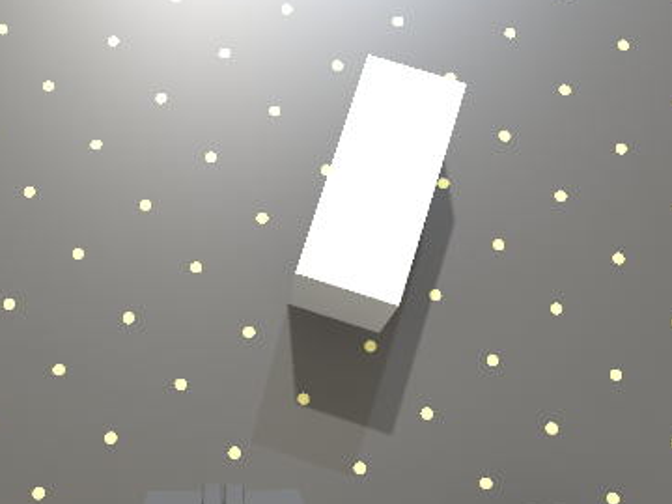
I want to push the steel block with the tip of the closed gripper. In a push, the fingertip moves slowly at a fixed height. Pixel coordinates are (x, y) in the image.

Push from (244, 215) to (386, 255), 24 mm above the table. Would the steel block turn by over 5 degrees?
Yes
